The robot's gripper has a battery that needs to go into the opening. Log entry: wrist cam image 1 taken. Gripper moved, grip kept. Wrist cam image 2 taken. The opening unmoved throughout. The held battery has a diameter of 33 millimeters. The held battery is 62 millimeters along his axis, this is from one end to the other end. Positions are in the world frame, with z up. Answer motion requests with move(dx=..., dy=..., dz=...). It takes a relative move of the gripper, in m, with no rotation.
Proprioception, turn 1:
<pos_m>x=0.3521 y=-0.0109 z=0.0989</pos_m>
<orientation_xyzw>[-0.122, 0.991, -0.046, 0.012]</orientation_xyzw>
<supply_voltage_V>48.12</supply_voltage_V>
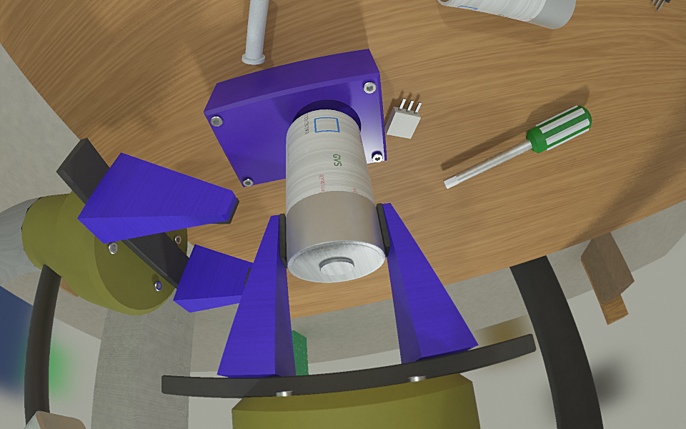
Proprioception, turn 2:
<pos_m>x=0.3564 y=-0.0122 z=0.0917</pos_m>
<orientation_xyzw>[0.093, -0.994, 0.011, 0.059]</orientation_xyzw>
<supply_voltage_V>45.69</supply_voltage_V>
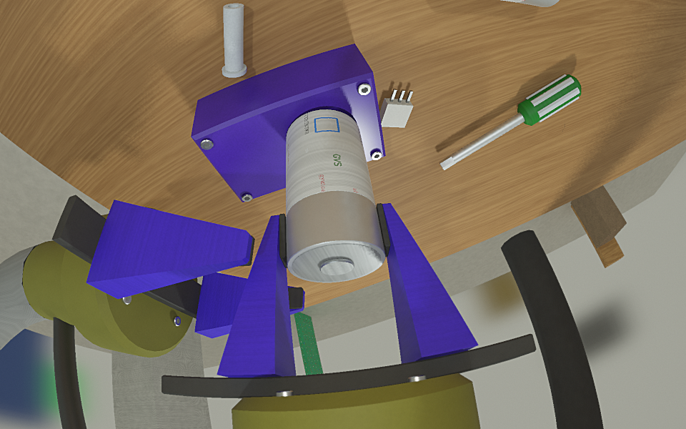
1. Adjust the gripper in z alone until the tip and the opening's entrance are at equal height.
move(dx=0.0000, dy=0.0000, dz=-0.0045)
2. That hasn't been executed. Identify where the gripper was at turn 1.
x=0.3521 y=-0.0109 z=0.0989
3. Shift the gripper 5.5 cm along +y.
move(dx=0.0000, dy=0.0550, dz=0.0000)
